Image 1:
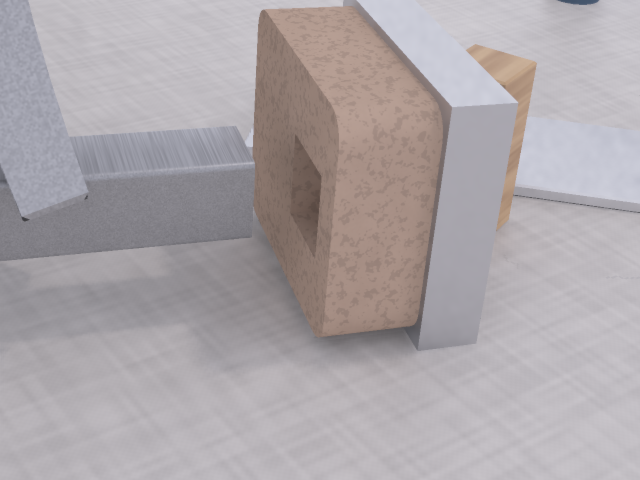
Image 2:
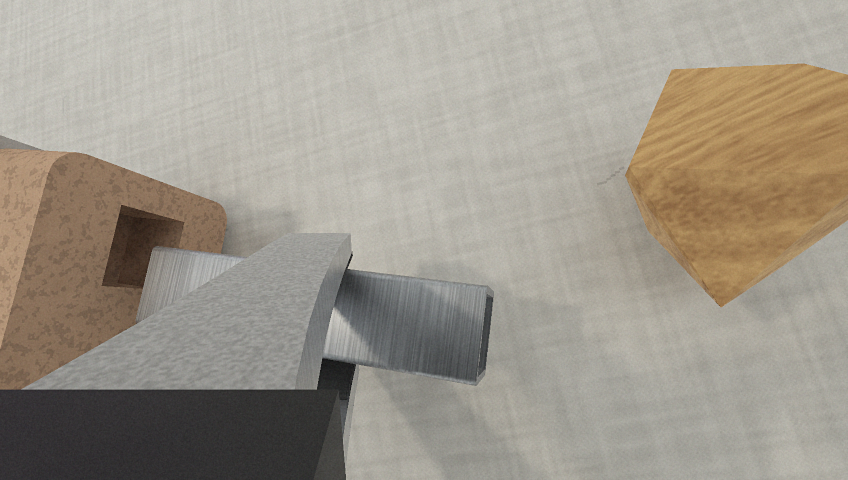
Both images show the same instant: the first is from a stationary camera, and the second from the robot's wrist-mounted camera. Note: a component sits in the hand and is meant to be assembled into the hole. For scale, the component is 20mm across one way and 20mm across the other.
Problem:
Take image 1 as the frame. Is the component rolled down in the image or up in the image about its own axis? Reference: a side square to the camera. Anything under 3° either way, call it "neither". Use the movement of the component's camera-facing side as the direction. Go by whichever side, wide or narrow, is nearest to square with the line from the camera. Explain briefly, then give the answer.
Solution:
Across its tip, its midline runs from [241, 217] to [244, 142]
Square to the camera, that would run from [246, 223] to [239, 138]
So it's rolled about 30° down in the image
Answer: Down
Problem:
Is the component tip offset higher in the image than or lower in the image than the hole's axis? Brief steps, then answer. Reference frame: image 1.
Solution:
Tip at [243, 181], hole at [305, 195]
Gap along the axis ≈ 12.4 mm
Pushed straight in, it lands at [294, 177]
Its miss has a component of 19.6 px up in the image
Scale that way ≈ 4.3 px/mm
Offset = 19.6 / 4.3 = 4.6 mm
Answer: Higher
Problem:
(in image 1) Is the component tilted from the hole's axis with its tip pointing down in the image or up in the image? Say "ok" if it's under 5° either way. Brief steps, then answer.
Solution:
Tip at [243, 181]
50 mm back along its center line: [22, 198]
If it were straight, that would be at [22, 198]
The difference has a component of 0.0 px down in the image
At about 4.54 px/mm, that's 0.0 / 4.54 = 0.0 mm
Its tail end leans asin(0.0 / 50) = 0° that way
Answer: ok
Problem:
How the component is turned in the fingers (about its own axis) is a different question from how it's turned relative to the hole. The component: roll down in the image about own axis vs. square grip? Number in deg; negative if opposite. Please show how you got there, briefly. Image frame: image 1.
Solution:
Across its tip, its midline runs from [241, 217] to [244, 142]
Square in the fingers, that would run from [246, 223] to [239, 138]
So it's rolled about 30° down in the image
Answer: 30
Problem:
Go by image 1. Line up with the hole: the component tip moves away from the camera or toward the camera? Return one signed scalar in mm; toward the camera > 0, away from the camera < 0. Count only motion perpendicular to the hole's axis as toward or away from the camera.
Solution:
7.6
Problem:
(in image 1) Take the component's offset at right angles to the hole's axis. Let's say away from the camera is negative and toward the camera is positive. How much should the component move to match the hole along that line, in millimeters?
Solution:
+7.6 mm
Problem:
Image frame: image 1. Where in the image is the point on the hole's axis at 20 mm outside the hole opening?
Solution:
[219, 203]
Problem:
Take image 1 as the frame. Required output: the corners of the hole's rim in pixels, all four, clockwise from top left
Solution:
[295, 133], [321, 176], [315, 259], [290, 212]
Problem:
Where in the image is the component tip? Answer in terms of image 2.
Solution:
[175, 287]
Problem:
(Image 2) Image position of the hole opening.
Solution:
[147, 250]
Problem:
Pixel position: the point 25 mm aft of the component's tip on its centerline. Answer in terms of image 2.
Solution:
[255, 299]
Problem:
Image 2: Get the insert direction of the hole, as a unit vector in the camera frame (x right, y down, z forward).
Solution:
[-0.96, -0.09, 0.25]
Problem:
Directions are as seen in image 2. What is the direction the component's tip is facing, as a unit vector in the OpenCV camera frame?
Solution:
[-0.96, -0.09, 0.25]
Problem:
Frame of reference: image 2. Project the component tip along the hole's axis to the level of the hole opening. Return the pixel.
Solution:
[139, 282]
